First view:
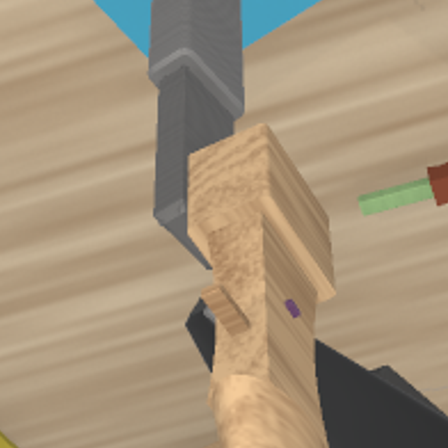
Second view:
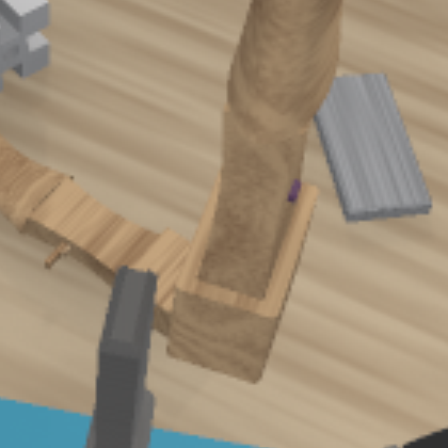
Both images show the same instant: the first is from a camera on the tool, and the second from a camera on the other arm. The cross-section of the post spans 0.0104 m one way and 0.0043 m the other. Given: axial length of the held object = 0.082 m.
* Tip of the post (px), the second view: (129, 306)
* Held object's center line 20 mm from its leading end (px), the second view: (259, 189)
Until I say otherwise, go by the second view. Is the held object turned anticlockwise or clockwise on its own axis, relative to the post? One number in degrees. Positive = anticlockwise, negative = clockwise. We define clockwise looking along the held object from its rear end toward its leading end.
-8
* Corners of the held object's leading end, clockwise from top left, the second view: (211, 233), (300, 260), (258, 386), (164, 356)
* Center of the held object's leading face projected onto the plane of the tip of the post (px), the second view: (234, 308)
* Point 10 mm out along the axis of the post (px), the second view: (133, 250)
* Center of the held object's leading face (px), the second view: (234, 307)
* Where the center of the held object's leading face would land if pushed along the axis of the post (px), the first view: (259, 186)
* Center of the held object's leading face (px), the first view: (259, 187)
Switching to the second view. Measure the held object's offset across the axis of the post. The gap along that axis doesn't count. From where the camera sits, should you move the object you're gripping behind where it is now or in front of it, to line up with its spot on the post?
In front
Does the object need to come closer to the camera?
Yes.
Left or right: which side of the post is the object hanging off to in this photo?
right
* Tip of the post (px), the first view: (195, 240)
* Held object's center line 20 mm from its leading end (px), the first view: (265, 311)
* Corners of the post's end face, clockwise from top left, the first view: (156, 222), (182, 206), (234, 259), (208, 273)
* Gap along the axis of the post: 0.02 cm
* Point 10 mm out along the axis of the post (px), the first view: (195, 301)
